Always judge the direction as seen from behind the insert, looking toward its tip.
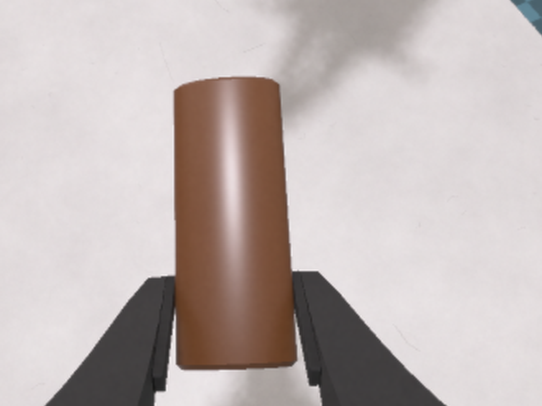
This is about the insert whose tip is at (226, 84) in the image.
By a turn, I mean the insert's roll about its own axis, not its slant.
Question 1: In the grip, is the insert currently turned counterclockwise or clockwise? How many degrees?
Counterclockwise, 4.7°
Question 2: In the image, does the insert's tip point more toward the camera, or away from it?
Away
